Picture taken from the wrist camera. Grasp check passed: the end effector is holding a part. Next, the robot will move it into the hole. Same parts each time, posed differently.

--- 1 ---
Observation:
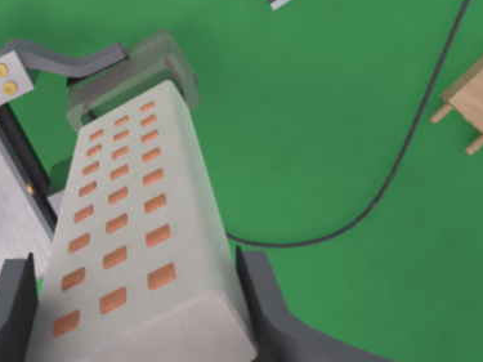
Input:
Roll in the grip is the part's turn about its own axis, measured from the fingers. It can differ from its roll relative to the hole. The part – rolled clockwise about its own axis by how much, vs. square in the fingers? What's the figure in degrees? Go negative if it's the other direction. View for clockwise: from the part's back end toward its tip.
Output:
-28

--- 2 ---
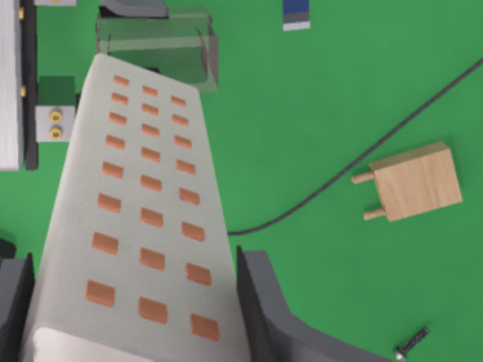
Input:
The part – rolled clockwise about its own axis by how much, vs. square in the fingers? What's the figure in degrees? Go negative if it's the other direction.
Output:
+24
